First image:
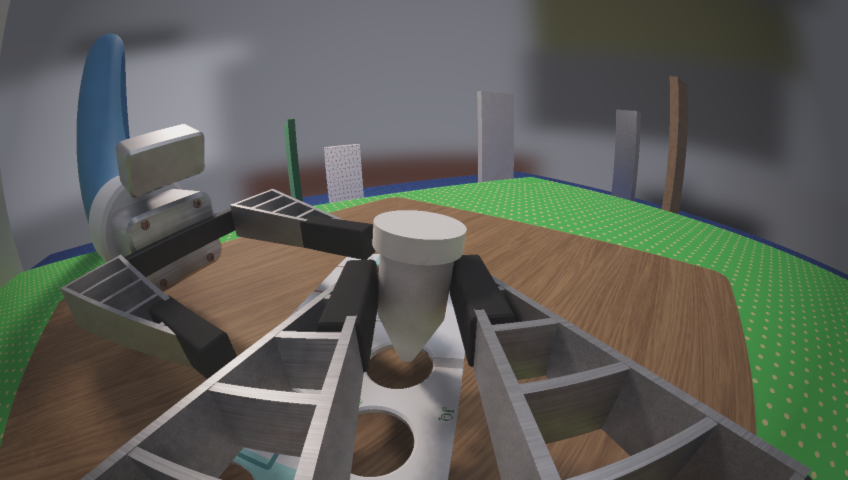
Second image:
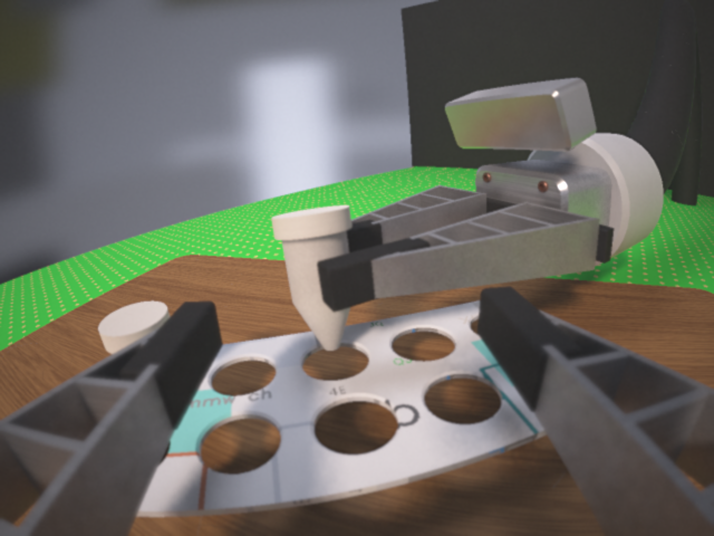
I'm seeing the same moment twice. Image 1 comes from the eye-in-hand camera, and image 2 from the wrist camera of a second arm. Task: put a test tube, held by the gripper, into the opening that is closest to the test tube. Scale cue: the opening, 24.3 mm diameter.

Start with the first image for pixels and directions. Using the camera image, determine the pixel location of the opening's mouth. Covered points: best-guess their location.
[399, 362]

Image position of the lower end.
[406, 356]

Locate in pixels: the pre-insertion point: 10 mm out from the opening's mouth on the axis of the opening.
[396, 341]

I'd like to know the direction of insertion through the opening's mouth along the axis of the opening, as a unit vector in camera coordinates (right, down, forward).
[0.03, 0.94, 0.34]

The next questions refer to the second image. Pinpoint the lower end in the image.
[332, 347]

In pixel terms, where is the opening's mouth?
[335, 358]

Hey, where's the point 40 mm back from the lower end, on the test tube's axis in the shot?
[314, 237]

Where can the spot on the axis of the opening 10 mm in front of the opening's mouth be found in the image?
[332, 335]

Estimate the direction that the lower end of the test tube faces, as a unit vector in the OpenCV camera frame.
[0.13, 0.96, 0.23]

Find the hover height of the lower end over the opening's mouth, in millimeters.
3 mm

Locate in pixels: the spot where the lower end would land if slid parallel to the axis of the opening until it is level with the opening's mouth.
[332, 354]

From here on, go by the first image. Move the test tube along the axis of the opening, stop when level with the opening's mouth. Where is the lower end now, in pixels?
[407, 363]

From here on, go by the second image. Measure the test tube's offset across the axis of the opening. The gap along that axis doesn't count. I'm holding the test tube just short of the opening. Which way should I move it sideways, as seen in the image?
Right.

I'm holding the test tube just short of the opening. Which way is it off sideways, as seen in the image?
Left.

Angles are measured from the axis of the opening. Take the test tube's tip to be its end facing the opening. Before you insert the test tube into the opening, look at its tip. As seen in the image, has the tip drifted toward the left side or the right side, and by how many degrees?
The right side, 2 degrees

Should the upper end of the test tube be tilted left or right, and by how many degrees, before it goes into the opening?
Right, 2 degrees

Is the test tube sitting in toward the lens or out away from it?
out

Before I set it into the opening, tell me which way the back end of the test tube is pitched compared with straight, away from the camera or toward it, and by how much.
Away from the camera by 7°

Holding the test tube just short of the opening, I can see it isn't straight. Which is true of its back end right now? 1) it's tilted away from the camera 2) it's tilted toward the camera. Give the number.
1
